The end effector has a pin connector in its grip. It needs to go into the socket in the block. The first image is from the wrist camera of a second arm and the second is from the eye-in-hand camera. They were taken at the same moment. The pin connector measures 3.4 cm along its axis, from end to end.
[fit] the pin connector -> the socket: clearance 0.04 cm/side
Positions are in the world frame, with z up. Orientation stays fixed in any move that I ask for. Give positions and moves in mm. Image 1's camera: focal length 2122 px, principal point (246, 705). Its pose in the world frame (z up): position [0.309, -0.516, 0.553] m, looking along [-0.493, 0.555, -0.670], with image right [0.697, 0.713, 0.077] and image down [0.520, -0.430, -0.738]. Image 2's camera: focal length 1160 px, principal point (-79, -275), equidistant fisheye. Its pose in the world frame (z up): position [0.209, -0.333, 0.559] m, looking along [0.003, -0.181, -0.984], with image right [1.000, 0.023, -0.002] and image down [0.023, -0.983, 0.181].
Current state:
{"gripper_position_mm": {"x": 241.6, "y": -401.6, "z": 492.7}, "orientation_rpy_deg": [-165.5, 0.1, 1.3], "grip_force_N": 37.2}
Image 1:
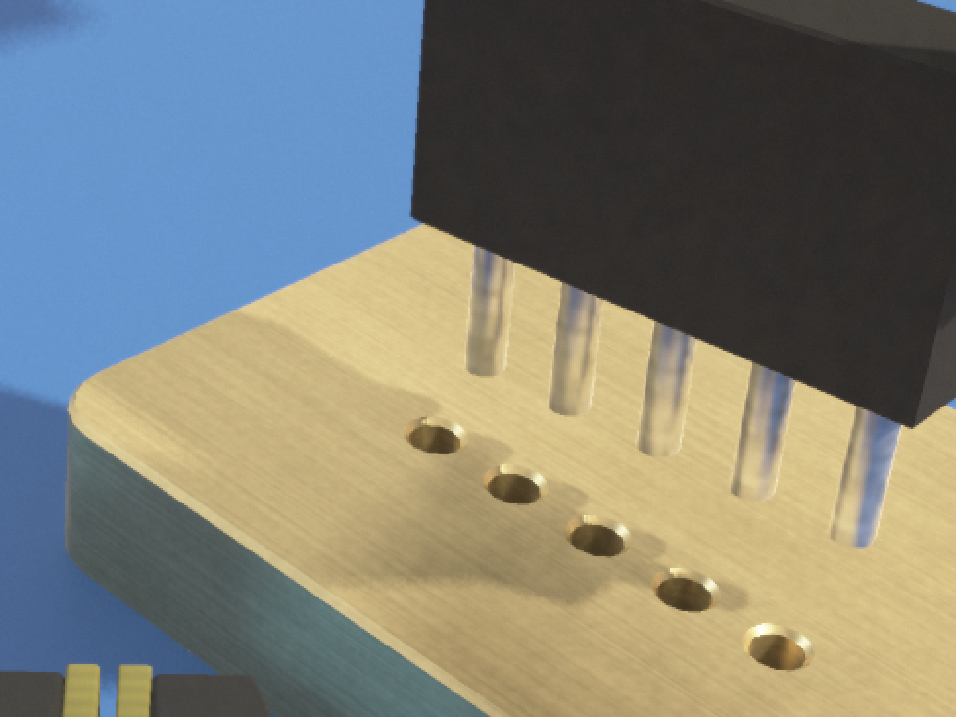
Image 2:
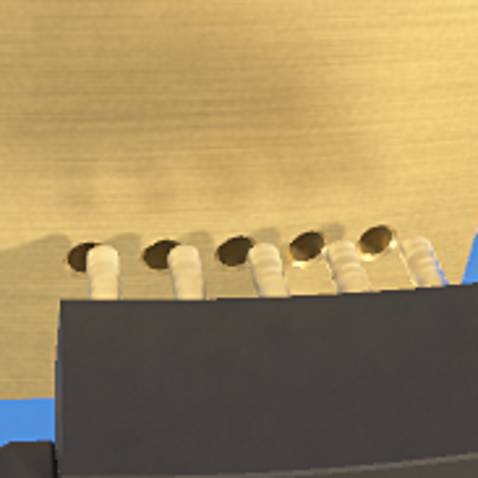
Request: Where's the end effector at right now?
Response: {"x": 241.6, "y": -401.6, "z": 492.7}
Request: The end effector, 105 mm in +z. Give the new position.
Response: {"x": 241.6, "y": -401.6, "z": 597.7}
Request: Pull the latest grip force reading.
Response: 37.2 N
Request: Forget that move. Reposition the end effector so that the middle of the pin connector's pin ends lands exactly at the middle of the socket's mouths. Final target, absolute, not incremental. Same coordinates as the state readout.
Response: {"x": 241.1, "y": -406.0, "z": 486.4}
